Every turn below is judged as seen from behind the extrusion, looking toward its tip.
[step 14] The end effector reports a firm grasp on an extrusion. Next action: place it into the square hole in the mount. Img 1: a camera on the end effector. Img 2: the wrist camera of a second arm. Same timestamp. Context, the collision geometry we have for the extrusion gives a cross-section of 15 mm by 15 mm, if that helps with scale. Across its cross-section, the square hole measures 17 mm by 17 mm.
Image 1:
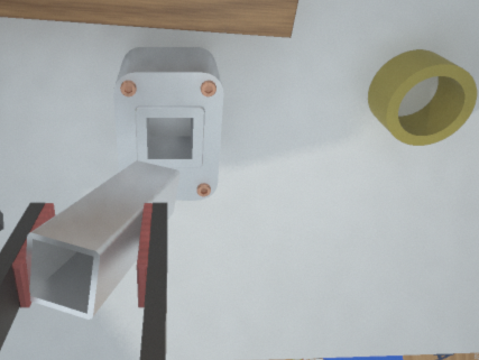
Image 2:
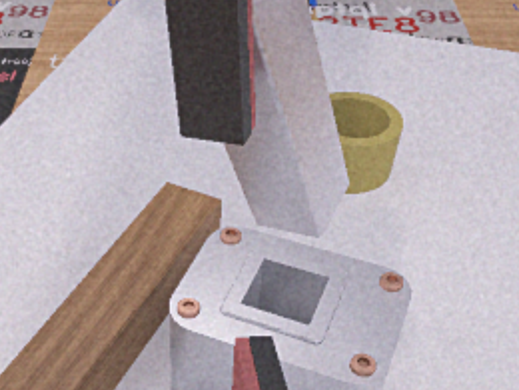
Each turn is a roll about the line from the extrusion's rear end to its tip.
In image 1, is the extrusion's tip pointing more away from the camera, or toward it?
Away
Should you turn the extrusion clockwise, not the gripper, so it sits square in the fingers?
No
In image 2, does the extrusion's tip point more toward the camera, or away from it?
Away
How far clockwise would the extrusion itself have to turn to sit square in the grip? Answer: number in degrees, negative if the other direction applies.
-9
